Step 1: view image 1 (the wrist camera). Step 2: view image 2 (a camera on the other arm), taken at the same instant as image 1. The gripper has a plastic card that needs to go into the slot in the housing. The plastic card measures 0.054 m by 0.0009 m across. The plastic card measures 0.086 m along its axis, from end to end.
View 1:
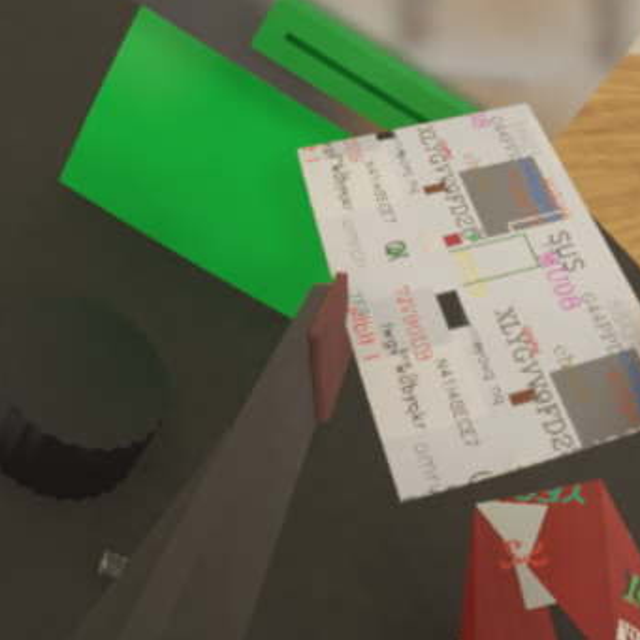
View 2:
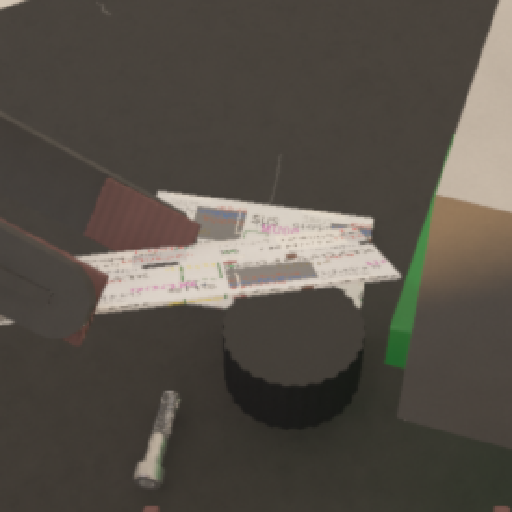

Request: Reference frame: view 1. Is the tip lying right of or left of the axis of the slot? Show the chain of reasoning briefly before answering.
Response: Tip at (414, 126), slot at (385, 97)
Gap along the axis ≈ 9.5 mm
Pushed straight in, it lands at (418, 108)
Its miss has a component of 34.9 px right
Scale that way ≈ 4.25 px/mm
Offset = 34.9 / 4.25 = 8.2 mm
So: Right

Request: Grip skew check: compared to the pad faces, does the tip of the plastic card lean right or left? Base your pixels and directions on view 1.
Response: Left

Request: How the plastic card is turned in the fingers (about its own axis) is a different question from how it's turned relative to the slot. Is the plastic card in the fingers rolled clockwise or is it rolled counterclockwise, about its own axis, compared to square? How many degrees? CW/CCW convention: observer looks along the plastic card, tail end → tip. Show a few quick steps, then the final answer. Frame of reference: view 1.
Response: Across its tip, its midline runs from (303, 149) to (521, 105)
Square in the fingers, that would run from (304, 153) to (521, 101)
So it's rolled about 3° clockwise
So: 3 degrees clockwise

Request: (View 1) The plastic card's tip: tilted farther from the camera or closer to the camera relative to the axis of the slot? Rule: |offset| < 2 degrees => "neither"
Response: Closer

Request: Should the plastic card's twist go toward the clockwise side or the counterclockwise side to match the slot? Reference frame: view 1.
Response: clockwise

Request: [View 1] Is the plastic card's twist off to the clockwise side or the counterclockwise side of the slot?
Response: counterclockwise
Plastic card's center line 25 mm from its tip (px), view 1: (447, 204)
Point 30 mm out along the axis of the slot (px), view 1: (367, 158)
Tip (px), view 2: (376, 249)
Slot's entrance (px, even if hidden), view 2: (421, 242)
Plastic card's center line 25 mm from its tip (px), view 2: (272, 261)
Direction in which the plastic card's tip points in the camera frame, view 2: [0.99, -0.12, 0.12]
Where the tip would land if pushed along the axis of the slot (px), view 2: (414, 259)

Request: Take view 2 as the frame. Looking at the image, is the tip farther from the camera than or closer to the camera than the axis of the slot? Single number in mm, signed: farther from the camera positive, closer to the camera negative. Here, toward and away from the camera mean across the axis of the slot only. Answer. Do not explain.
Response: -6.9

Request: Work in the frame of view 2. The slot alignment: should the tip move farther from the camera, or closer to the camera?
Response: Farther
